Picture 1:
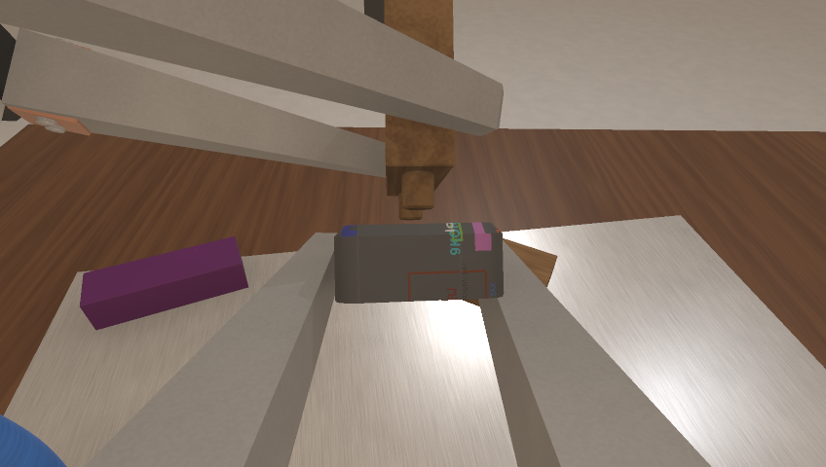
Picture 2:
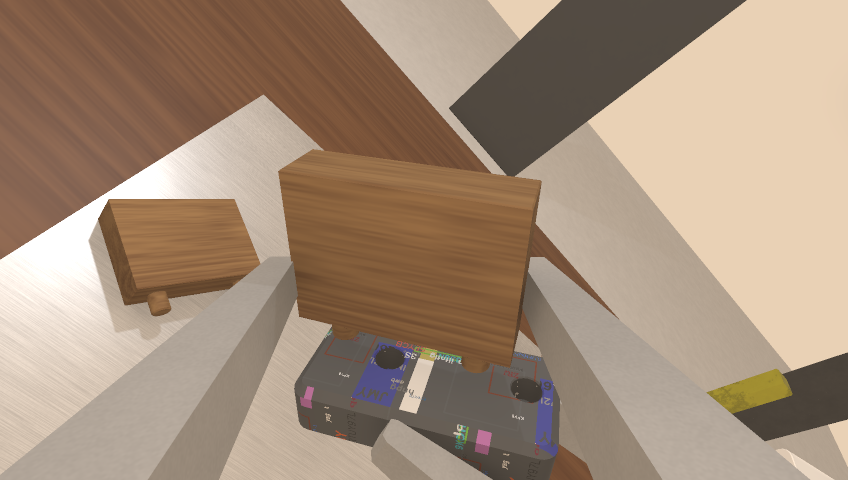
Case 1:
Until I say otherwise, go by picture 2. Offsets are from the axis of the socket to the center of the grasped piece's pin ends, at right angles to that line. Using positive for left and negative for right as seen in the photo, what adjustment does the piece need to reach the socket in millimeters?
-14.9 mm

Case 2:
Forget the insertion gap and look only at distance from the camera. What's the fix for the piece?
Move it toward the camera.

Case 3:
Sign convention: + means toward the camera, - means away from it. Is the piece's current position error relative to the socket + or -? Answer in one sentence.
The error is -.

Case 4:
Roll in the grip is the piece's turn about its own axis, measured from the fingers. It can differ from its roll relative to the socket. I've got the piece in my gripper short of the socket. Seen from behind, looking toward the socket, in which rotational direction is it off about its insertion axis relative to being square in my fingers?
Clockwise

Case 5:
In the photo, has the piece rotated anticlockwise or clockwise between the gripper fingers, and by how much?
It has rotated 19.8° clockwise between the fingers.

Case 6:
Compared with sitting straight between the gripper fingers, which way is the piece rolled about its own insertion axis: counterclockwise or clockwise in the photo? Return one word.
clockwise

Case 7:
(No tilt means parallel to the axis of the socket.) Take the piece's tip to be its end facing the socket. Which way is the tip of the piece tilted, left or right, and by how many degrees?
Right, 1.6 degrees

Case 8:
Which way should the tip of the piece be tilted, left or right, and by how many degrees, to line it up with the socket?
Left, 1.6 degrees

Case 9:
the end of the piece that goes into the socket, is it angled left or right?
right

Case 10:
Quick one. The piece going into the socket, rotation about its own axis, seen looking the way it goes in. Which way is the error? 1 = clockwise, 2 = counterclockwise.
1
